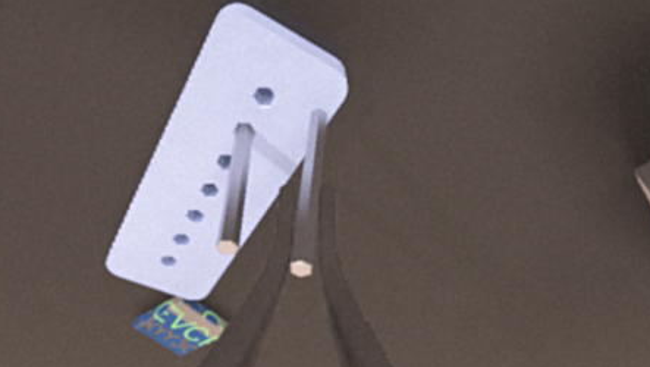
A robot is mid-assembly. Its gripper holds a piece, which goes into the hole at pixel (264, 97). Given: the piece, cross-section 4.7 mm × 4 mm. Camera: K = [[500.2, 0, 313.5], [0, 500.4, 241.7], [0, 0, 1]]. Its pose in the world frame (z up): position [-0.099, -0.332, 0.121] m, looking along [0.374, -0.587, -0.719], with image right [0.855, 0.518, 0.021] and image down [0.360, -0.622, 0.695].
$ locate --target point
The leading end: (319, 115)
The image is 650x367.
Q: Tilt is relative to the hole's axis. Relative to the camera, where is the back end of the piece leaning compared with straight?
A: Away from the camera
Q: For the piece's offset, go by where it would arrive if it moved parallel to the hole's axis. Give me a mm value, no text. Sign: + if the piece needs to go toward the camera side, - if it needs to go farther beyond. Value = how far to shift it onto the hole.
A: 2.8
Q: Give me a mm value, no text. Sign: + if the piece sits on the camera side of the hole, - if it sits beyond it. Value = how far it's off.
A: -2.8
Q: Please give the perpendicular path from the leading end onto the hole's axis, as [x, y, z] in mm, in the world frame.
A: [-13.3, -4.0, 0.0]
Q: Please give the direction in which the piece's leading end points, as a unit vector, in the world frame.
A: [0.04, 0.12, -0.99]
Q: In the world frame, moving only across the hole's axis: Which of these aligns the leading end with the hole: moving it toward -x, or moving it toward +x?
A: -x
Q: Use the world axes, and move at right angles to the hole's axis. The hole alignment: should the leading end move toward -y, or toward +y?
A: -y
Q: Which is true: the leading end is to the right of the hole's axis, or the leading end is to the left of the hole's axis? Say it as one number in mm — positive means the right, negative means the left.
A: 13.6
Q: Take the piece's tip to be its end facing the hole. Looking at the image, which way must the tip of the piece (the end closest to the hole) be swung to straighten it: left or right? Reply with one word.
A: left
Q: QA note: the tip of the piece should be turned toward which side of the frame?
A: Left
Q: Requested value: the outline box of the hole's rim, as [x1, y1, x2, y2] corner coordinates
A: [254, 88, 275, 106]
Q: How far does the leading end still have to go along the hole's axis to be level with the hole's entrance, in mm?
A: 2.8 mm
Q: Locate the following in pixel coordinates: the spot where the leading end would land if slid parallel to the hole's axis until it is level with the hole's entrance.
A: (318, 109)
